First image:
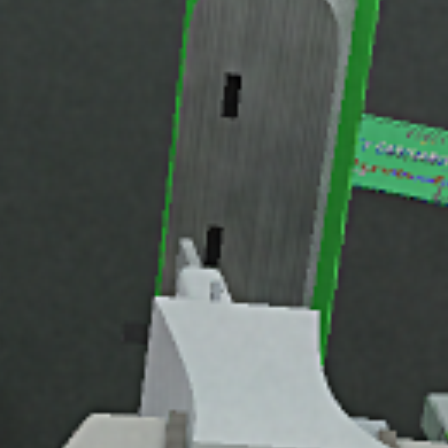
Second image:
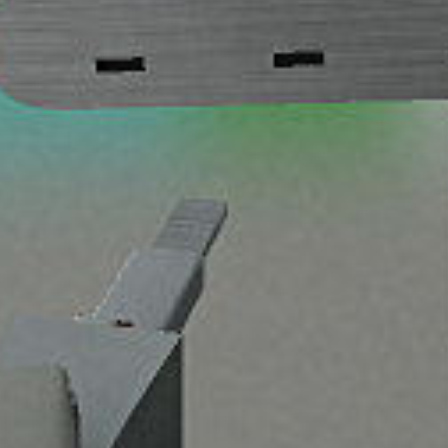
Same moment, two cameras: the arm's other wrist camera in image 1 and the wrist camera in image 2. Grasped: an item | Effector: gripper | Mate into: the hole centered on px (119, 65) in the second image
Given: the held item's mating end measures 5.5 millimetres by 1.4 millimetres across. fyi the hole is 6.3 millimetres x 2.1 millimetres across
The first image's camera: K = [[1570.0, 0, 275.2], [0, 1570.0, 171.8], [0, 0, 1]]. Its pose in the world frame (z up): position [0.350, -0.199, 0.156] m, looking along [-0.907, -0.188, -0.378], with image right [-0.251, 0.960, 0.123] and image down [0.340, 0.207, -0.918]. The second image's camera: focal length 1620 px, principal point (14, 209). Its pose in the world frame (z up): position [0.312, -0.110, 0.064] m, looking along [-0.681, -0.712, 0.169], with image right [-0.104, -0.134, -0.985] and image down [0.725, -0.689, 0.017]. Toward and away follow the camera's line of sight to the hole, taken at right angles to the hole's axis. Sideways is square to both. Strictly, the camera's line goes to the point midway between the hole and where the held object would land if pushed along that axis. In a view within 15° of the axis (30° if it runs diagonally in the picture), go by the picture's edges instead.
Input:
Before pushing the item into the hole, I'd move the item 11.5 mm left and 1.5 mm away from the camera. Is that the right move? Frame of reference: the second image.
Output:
No. Tilt the item's rear end 13° right and 14° away from the camera, pivoting on its tip. Then make that move, and slide it straight in.

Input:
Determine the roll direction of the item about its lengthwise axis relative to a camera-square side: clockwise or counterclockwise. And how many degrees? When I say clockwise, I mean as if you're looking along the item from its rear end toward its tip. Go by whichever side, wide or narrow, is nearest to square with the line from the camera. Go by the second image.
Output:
Counterclockwise, 26°
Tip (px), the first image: (182, 260)
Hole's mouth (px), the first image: (231, 96)
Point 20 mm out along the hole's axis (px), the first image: (205, 147)
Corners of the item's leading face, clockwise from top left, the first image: (180, 238), (191, 239), (185, 283), (174, 282)
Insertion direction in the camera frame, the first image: [0.13, -0.36, 0.92]
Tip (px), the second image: (204, 205)
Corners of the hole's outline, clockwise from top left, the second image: (94, 59), (144, 57), (145, 71), (96, 72)
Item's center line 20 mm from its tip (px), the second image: (160, 284)
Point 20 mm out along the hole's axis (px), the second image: (108, 161)
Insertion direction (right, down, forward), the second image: [0.12, -0.64, 0.76]
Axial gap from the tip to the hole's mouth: 28.5 mm
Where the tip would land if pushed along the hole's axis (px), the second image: (211, 62)
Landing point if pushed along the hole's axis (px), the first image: (221, 175)

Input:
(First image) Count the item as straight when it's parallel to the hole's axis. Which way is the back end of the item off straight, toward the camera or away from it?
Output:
Toward the camera, by 15°.

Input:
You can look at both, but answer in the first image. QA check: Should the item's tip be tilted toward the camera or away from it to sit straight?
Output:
The tip should be tilted 15° toward the camera.
